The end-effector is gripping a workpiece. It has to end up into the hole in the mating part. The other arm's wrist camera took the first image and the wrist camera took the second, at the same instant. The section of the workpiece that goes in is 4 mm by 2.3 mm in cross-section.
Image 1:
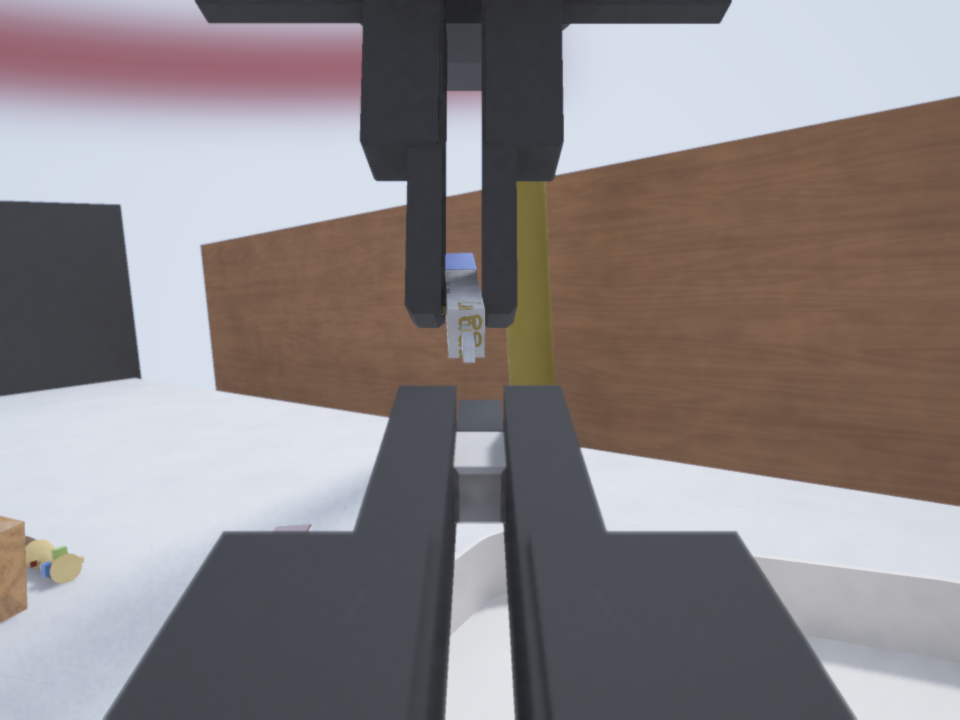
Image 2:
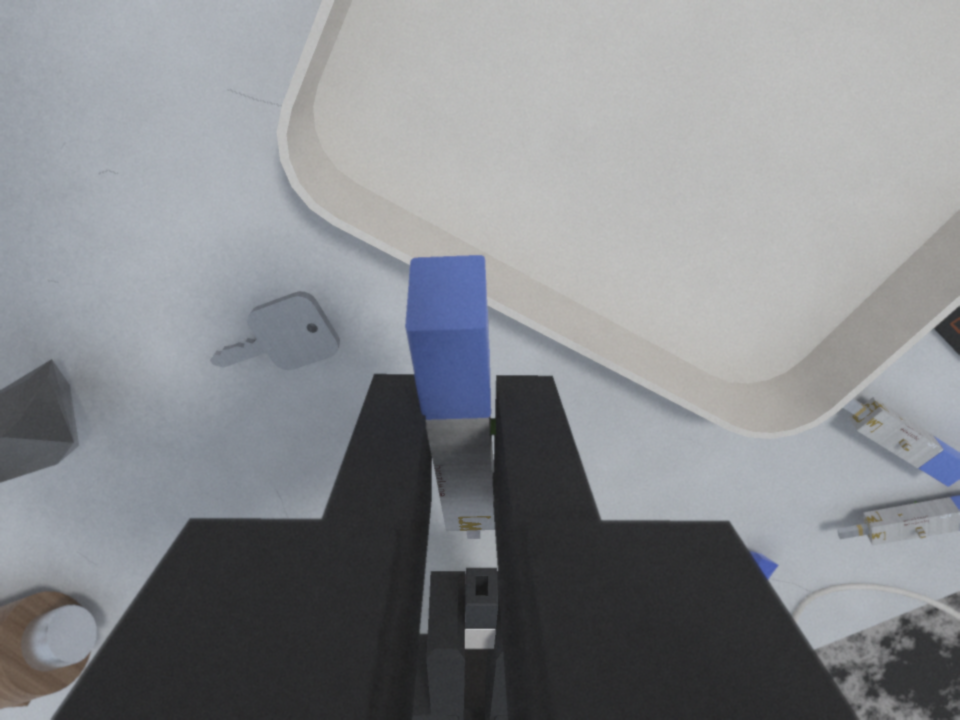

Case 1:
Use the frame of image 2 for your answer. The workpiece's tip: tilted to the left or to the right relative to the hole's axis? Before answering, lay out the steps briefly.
Tip at [473, 528]
50 mm back along its center line: [453, 346]
If it were straight, that would be at [481, 322]
The difference has a component of 26.3 px to the left
At about 8.21 px/mm, that's 26.3 / 8.21 = 3.2 mm
Its back end leans asin(3.2 / 50) = 4° that way, so its tip points to the right
Final answer: Right
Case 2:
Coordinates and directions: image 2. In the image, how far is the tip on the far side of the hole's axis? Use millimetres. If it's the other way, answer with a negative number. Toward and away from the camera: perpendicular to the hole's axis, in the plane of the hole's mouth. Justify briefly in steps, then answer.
Image 2: tip at [473, 528], hole at [481, 585]
Image 1: tip at [469, 353], hole at [480, 423]
Let g be the gap along the axis, d the offset away from image 2's camera, and s the offset to the right in image 2
s ≈ -2.0 mm
In image 2 it looks 9.4 mm out along the axis: 0.43 g + 0.9 d + 0.01 s = 9.4
In image 1 it looks 13.9 mm out along the axis: 0.4 g - 0.91 d + 0.05 s = 13.9
Solving: g = 28.2 mm, d = -3.0 mm
Final answer: -3.0
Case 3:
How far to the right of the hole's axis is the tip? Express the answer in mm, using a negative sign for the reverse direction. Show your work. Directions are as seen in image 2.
Tip at [473, 528], hole at [481, 585]
Gap along the axis ≈ 28.1 mm
Pushed straight in, it lands at [471, 598]
Its miss has a component of 9.6 px to the left
Scale that way ≈ 4.8 px/mm
Offset = 9.6 / 4.8 = 2.0 mm
Final answer: -2.0
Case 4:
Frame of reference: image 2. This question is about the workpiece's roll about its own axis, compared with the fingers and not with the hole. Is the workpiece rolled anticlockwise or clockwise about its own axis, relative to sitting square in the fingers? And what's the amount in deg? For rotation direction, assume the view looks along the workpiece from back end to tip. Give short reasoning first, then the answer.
Across its tip, its midline runs from [467, 529] to [480, 528]
Square in the fingers, that would run from [467, 528] to [480, 528]
So it's rolled about 0°
Final answer: 0°
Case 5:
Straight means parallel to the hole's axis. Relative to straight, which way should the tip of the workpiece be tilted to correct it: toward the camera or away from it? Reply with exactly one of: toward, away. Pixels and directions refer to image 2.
toward
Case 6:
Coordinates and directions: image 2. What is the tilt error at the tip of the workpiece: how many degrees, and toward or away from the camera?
5° away from the camera
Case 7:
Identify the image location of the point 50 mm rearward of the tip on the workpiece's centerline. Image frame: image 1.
[459, 282]
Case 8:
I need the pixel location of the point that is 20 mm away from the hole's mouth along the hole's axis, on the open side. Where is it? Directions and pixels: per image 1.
[480, 380]
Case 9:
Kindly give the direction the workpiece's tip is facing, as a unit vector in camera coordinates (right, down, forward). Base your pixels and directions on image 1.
[0.07, 0.39, -0.92]
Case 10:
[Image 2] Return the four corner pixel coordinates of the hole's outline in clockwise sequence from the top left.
[475, 575], [487, 575], [488, 595], [475, 595]
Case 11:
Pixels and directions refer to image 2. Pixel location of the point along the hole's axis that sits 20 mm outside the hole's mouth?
[484, 537]
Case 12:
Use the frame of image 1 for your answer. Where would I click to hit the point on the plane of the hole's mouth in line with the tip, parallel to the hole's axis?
[466, 407]
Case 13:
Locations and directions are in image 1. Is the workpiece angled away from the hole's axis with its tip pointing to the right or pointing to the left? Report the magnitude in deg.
Right, 4°
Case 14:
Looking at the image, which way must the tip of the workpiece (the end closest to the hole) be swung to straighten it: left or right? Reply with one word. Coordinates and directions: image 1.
left
